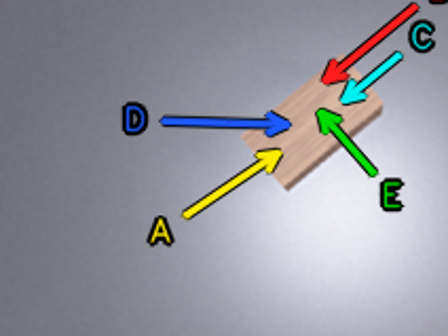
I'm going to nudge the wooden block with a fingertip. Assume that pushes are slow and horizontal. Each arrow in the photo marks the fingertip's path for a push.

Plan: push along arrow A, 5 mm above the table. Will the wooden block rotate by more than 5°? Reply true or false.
false
